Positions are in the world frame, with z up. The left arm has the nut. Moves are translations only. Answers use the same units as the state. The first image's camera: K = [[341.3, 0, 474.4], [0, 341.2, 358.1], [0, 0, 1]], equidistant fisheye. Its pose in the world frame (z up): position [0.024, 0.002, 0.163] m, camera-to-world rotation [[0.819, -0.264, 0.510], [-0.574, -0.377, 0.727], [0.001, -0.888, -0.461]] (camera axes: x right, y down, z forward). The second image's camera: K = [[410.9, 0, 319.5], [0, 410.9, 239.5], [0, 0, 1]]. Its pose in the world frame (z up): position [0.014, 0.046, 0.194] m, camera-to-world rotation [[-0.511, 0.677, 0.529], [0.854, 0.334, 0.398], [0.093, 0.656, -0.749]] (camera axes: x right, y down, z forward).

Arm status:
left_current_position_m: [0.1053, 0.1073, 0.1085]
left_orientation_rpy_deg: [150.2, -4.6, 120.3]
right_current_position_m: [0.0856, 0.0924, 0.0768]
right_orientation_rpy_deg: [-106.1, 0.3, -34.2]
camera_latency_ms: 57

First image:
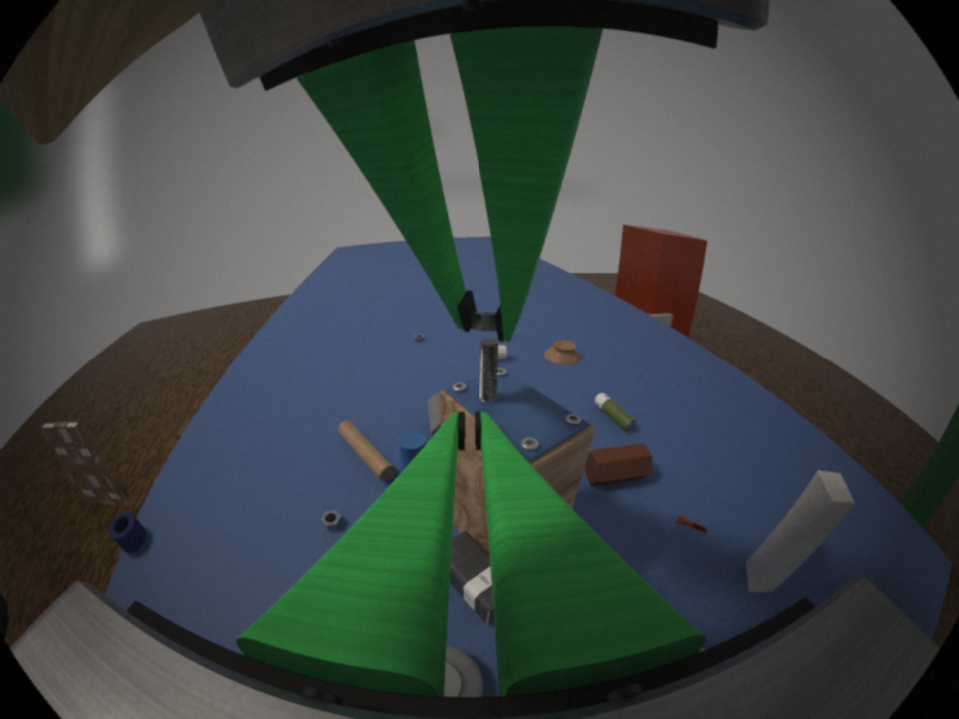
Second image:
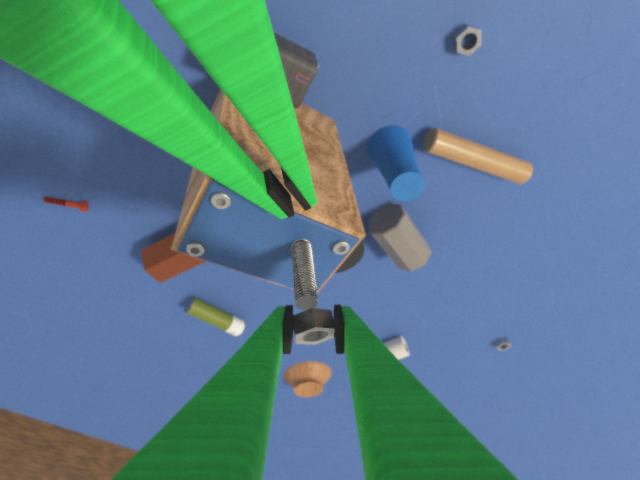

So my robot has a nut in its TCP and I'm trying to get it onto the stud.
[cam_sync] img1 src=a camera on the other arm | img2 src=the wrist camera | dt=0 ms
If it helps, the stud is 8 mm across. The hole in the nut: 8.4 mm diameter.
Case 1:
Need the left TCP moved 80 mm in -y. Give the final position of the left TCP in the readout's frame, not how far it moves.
[0.1053, 0.0273, 0.1085]
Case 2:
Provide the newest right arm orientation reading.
[-106.1, 0.3, -34.2]
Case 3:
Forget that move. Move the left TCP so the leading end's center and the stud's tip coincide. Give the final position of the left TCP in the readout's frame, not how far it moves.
[0.1045, 0.1052, 0.1040]
